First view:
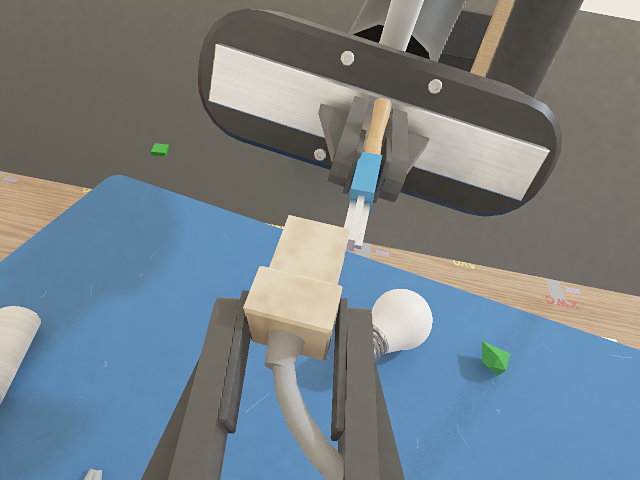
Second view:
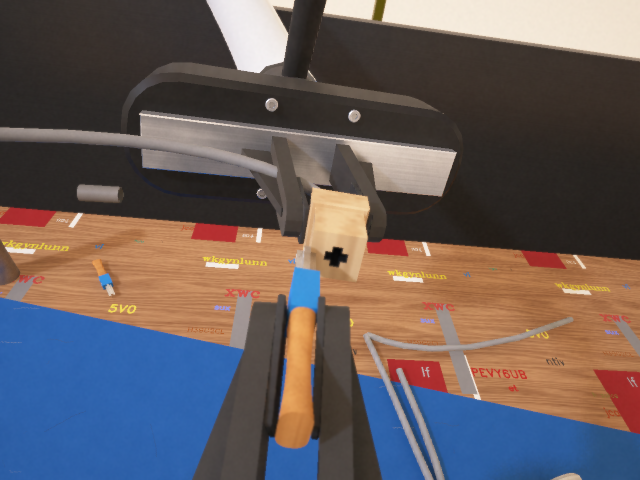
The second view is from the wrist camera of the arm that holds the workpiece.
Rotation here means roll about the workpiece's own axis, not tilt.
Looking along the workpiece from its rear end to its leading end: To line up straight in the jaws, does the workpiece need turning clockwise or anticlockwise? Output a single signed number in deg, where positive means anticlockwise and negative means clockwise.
8.8
